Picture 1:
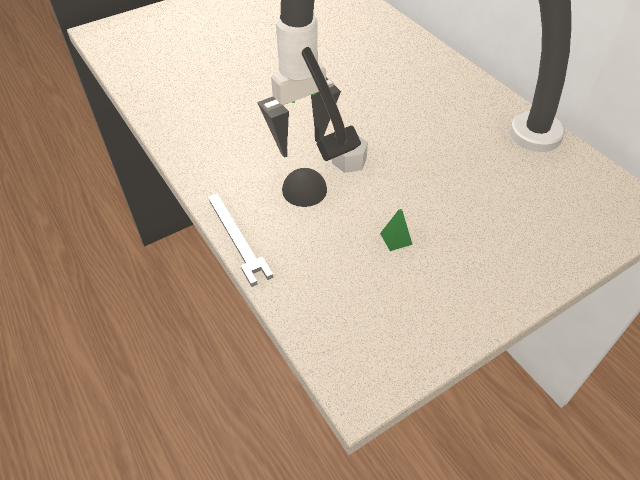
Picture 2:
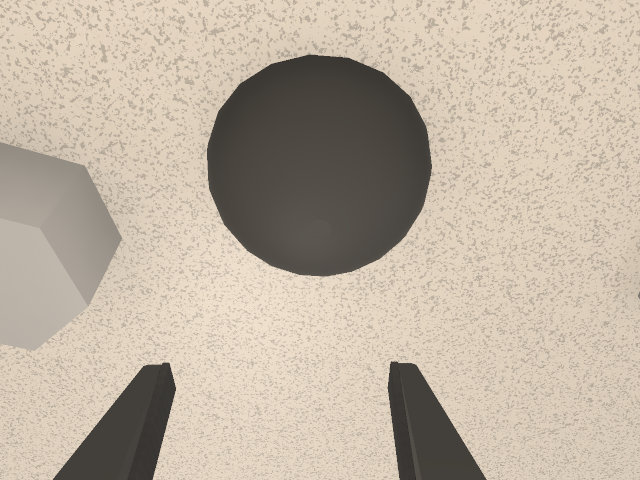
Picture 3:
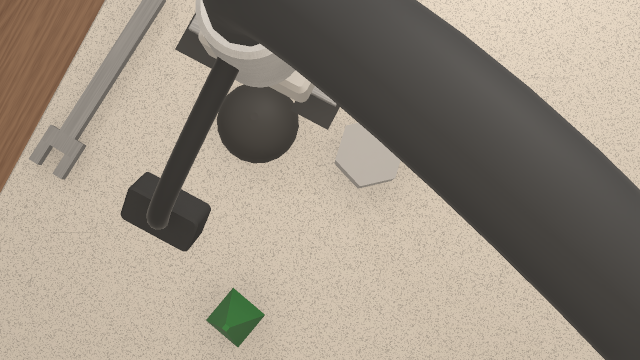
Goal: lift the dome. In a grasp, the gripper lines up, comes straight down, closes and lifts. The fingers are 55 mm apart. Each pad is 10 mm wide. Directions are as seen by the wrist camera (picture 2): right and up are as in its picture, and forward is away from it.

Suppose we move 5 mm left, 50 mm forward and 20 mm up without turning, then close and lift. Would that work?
No.
